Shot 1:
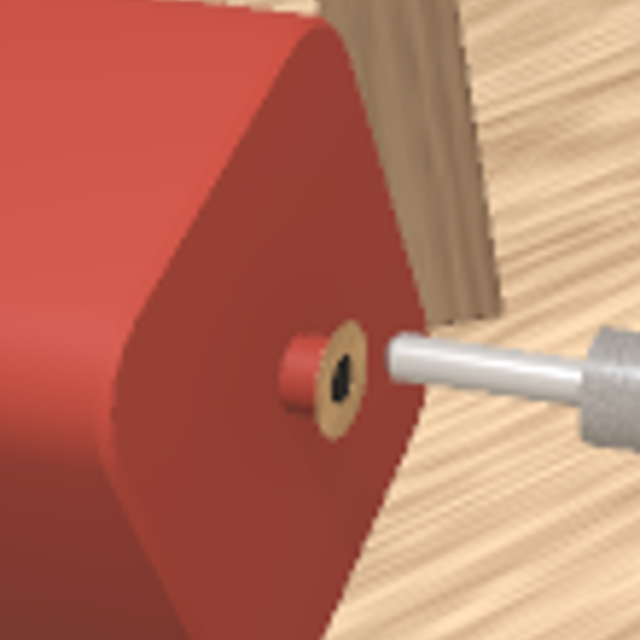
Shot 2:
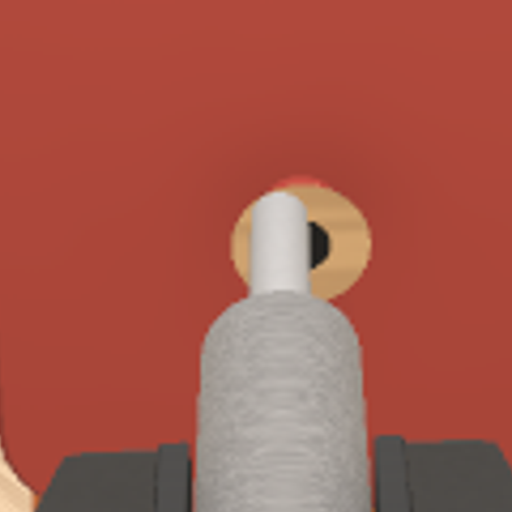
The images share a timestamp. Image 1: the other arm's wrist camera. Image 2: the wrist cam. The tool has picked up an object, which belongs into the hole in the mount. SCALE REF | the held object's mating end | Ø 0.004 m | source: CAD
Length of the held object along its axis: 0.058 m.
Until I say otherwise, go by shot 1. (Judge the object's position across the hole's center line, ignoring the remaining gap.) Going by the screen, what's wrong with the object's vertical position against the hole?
It's high
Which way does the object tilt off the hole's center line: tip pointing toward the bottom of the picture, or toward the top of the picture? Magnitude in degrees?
0°
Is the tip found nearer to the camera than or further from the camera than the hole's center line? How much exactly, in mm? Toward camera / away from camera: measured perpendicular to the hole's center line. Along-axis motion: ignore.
6.4 mm nearer
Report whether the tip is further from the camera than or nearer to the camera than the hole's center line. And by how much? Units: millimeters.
6.4 mm nearer
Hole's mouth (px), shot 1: [341, 380]
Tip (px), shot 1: [392, 355]
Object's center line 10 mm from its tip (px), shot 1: [505, 372]
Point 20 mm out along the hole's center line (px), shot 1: [559, 412]
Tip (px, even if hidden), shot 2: [279, 212]
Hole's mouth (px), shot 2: [301, 245]
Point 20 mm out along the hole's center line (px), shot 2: [305, 403]
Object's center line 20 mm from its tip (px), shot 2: [281, 376]
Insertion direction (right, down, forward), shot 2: [-0.09, -0.39, 0.91]
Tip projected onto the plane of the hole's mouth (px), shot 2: [278, 166]
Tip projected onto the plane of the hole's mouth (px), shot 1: [317, 344]
